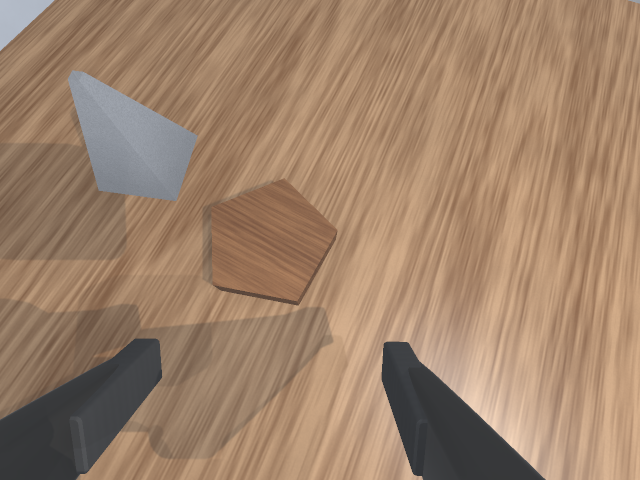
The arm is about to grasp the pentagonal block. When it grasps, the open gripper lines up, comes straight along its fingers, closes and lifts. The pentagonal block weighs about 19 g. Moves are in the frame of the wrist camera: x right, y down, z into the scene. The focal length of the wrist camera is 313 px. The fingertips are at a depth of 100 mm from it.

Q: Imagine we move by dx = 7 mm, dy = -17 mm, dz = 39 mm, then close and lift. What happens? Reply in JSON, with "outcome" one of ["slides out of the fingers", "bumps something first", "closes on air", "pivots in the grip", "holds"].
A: {"outcome": "bumps something first"}

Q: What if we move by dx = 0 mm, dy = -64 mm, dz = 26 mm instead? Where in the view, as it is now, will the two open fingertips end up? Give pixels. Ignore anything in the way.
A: (194, 173) and (368, 177)
